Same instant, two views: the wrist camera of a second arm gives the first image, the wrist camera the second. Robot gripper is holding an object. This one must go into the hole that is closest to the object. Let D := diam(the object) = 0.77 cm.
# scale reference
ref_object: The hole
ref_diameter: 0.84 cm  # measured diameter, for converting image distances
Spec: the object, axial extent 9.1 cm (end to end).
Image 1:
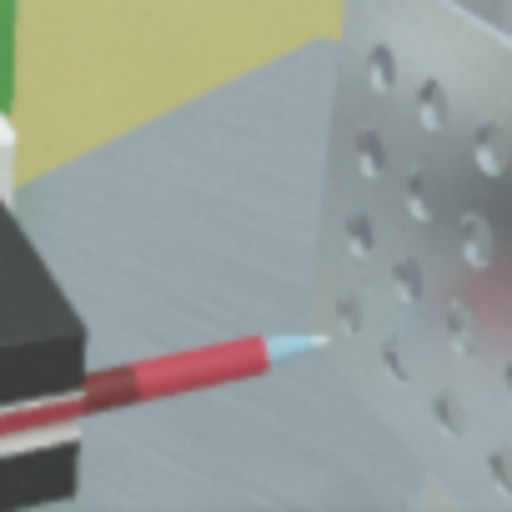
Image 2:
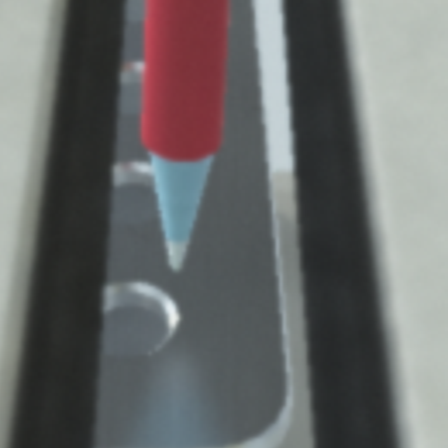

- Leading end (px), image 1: [328, 339]
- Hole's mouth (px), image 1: [349, 312]
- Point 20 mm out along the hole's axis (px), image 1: [261, 328]
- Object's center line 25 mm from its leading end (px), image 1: [215, 365]
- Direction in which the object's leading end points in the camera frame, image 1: [0.92, -0.13, 0.37]
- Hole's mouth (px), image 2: [127, 318]
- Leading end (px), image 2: [176, 267]
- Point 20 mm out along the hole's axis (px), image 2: [125, 143]
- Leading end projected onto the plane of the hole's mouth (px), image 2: [176, 309]
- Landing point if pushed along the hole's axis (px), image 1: [349, 335]

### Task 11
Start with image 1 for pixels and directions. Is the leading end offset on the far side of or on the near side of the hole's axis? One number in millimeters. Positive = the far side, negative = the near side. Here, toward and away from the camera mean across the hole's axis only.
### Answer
2.0

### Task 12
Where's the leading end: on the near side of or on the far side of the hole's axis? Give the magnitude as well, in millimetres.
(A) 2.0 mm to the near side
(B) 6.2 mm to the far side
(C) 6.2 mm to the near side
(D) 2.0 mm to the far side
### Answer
D

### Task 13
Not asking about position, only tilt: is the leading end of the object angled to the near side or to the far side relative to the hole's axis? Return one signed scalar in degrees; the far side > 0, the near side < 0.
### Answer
-1.5

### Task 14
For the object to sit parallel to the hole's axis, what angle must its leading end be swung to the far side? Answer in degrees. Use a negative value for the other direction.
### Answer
1.5

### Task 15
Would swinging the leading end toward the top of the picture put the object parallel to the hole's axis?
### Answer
No

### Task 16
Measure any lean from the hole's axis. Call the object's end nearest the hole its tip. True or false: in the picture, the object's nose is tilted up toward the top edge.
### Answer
True

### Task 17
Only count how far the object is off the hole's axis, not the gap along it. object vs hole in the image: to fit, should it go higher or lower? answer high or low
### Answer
high

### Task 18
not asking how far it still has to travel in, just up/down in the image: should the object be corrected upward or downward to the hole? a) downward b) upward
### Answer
b
